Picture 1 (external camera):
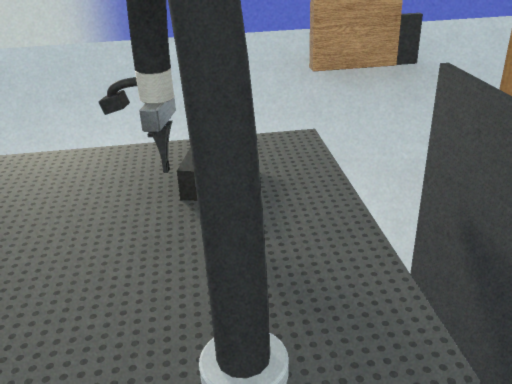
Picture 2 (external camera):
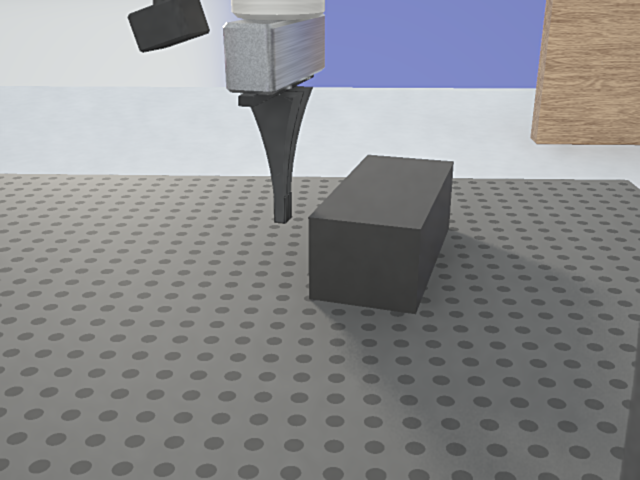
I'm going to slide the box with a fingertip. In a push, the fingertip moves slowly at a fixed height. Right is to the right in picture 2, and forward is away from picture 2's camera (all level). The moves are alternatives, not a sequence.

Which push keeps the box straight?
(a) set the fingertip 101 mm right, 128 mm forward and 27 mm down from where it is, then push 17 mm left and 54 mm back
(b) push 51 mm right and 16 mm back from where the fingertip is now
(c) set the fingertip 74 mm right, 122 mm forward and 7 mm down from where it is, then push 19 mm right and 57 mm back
(a)

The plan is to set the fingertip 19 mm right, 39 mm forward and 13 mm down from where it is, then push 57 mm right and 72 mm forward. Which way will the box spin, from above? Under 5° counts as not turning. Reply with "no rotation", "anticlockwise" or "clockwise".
clockwise

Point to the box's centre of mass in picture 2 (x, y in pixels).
[388, 223]
